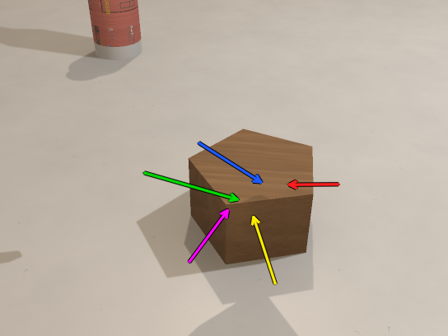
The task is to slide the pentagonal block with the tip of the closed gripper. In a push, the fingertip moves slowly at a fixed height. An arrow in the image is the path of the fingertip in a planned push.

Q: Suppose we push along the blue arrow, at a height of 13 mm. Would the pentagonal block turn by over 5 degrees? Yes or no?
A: Yes
